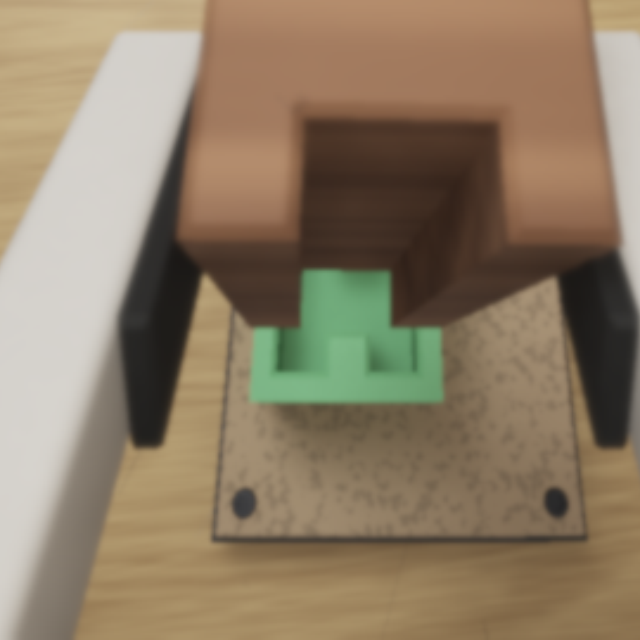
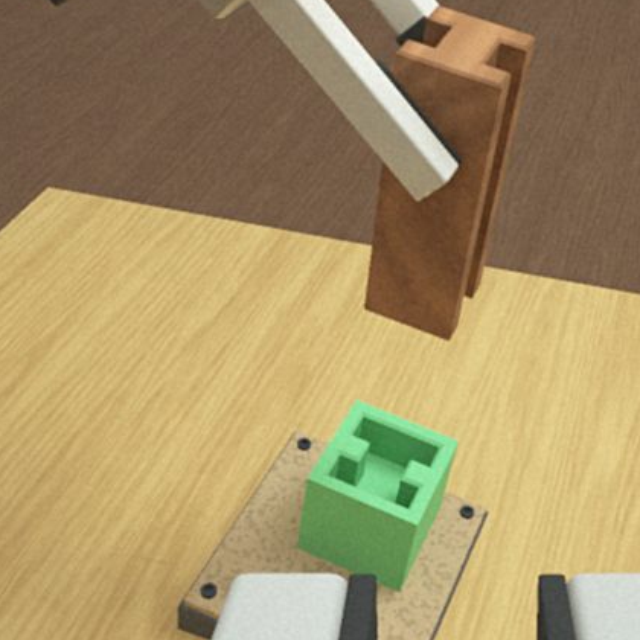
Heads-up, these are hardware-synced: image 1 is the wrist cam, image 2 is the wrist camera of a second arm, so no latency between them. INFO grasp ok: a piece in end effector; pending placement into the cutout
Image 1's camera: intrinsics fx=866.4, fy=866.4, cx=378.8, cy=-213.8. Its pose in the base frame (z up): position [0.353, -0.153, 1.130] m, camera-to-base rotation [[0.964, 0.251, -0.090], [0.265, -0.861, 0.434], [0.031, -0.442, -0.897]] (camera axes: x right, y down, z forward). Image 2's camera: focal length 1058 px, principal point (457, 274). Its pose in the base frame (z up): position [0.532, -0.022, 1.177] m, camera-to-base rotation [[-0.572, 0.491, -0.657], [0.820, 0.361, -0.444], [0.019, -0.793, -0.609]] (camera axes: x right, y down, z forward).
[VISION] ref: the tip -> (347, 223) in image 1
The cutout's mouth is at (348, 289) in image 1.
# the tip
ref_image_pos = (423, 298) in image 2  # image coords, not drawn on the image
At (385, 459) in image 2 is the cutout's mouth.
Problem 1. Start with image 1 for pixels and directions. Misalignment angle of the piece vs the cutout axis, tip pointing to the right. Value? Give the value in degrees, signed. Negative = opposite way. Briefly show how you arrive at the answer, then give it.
Tip at (347, 223)
50 mm back along its center line: (371, 134)
If it were straight, that would be at (348, 123)
The difference has a component of 23.2 px to the right
At about 11.19 px/mm, that's 23.2 / 11.19 = 2.1 mm
Its rear end leans asin(2.1 / 50) = 2° that way, so its tip points to the left
Answer: -2

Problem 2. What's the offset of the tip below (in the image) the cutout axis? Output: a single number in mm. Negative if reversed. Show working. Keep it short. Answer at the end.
Tip at (347, 223), cutout at (348, 289)
Gap along the axis ≈ 68.8 mm
Pushed straight in, it lands at (346, 284)
Its miss has a component of 5.2 px toward the top of the picture
Scale that way ≈ 5.74 px/mm
Offset = 5.2 / 5.74 = 0.9 mm
Answer: -0.9

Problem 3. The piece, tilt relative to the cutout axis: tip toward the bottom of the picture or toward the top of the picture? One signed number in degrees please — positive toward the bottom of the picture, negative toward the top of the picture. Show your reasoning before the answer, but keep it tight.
Tip at (347, 223)
50 mm back along its center line: (371, 134)
If it were straight, that would be at (348, 123)
The difference has a component of 10.3 px toward the bottom of the picture
At about 11.66 px/mm, that's 10.3 / 11.66 = 0.9 mm
Its rear end leans asin(0.9 / 50) = 1° that way, so its tip points toward the top of the picture
Answer: -1
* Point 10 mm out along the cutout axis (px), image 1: (348, 283)
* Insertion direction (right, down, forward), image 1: [-0.03, 0.59, 0.81]
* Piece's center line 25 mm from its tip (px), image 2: (435, 228)
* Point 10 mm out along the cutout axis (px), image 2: (389, 438)
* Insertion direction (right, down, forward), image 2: [-0.18, 0.74, 0.64]
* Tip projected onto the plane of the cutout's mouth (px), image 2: (388, 459)
